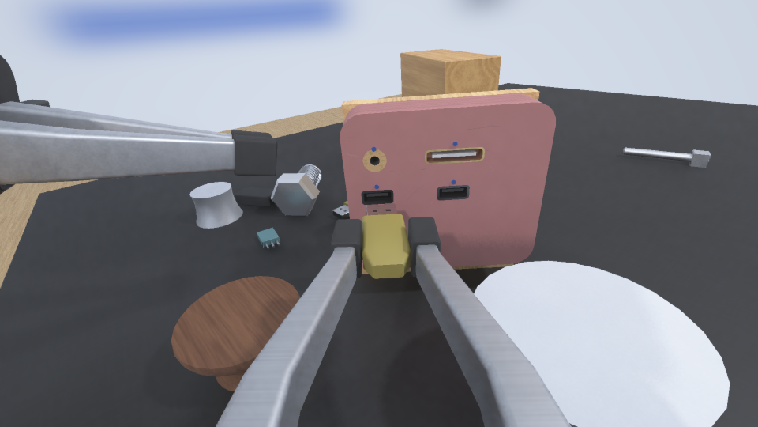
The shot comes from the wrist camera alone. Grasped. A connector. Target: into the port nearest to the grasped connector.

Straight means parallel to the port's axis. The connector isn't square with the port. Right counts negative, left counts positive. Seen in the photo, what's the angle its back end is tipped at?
-3°
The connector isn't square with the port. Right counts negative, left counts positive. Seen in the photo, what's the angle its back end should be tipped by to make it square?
3°
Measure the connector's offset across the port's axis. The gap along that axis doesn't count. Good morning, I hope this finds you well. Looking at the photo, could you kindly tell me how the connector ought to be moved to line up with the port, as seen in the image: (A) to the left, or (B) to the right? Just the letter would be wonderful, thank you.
A
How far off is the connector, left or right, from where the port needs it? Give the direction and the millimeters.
1.5 mm right
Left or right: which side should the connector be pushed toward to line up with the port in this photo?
left
